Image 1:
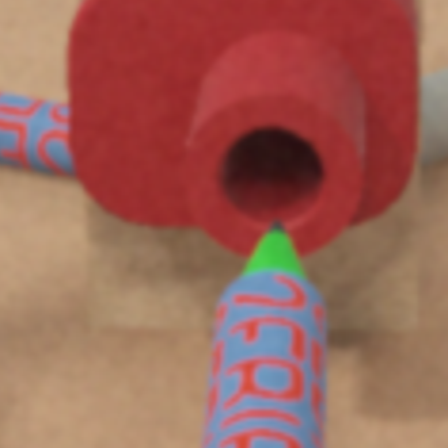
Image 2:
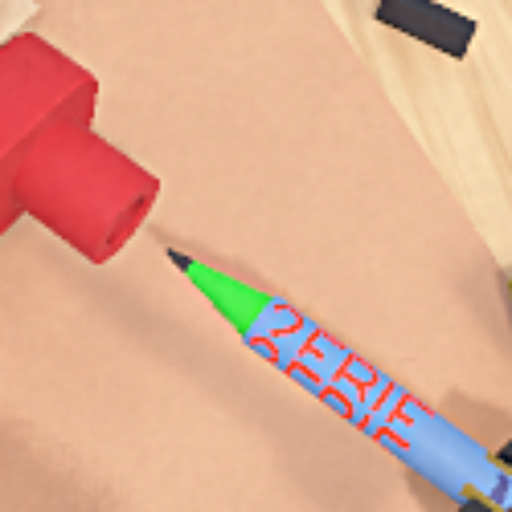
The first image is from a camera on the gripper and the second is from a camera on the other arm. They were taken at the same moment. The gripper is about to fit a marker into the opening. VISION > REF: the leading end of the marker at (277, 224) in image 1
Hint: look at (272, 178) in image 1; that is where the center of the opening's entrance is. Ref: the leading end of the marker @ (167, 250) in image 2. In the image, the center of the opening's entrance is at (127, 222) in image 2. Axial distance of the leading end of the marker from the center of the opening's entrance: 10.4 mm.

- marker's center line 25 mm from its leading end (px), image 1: (271, 320)
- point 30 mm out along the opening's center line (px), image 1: (257, 282)
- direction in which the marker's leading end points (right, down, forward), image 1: [-0.05, -0.31, 0.95]
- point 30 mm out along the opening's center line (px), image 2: (237, 305)
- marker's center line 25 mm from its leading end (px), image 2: (260, 319)
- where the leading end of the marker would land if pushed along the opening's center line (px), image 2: (129, 222)
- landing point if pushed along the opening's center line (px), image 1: (281, 190)
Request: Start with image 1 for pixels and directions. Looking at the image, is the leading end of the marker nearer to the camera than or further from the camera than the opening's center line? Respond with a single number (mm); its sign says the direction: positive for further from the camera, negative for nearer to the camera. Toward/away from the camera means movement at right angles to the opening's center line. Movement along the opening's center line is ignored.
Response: 1
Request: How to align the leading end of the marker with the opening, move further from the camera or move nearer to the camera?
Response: nearer
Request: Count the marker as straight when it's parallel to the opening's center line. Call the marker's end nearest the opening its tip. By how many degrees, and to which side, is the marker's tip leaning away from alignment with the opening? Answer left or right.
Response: 1.6 degrees, left
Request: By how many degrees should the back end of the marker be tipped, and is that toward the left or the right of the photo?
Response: 1.6°, toward the left.
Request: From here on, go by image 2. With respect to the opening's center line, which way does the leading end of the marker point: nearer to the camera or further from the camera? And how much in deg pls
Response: 1.7° nearer
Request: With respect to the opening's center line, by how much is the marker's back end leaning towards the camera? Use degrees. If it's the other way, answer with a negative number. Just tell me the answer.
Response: -1.7
